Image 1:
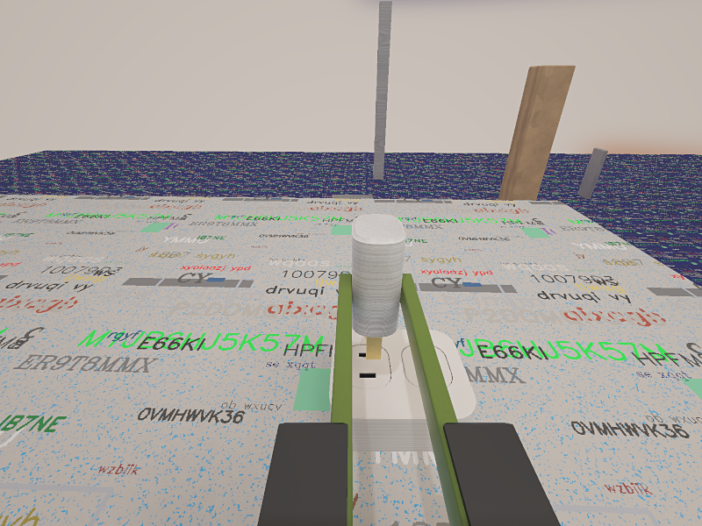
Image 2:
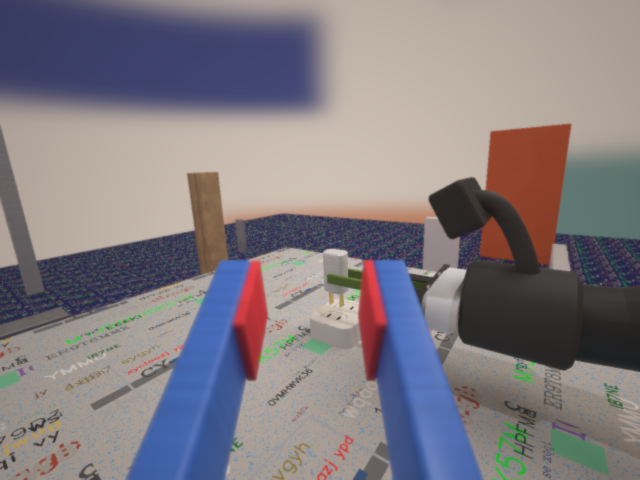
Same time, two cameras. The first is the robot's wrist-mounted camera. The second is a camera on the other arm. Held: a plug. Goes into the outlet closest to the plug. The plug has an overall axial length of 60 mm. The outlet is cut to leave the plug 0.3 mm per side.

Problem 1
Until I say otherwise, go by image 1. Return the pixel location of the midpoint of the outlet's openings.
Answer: (367, 364)

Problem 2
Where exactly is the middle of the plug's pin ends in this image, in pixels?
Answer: (372, 348)

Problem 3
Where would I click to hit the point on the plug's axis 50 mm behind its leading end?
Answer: (376, 249)

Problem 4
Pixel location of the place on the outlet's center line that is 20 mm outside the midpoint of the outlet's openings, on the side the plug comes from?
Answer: (368, 332)

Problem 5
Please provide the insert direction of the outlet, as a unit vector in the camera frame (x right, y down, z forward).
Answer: [0.00, 0.87, 0.49]

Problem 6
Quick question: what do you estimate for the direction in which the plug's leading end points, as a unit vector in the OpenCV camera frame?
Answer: [0.00, 0.87, 0.49]

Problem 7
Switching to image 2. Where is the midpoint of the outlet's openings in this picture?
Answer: (333, 316)

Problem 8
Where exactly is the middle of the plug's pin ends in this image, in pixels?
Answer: (336, 305)

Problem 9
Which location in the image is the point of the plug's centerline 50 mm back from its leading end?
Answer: (335, 260)

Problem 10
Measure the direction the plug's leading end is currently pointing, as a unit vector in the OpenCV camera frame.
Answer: [0.04, 0.97, 0.23]

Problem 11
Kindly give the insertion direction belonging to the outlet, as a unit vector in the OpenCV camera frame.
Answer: [0.04, 0.97, 0.23]

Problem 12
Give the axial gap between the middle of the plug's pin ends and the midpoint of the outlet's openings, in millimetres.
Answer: 13.4 mm

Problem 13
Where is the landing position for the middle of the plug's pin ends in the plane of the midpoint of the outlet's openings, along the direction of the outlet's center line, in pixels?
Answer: (337, 316)

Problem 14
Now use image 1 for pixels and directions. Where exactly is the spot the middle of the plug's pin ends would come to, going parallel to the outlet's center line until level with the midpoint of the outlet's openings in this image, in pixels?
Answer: (371, 369)

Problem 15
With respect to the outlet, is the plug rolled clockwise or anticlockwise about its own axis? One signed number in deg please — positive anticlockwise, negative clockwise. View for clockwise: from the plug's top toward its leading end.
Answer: 0

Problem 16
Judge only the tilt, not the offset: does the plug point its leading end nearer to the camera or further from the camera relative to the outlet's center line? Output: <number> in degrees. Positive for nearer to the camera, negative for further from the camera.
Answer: 0

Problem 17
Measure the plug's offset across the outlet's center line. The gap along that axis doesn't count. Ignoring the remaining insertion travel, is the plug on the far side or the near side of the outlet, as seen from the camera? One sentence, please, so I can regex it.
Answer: It is on the near side.

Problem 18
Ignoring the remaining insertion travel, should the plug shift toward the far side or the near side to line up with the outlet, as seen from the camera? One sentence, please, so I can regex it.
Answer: It should shift toward the far side.

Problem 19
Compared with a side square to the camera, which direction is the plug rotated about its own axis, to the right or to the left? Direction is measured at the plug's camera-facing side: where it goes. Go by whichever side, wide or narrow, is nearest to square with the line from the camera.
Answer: Right
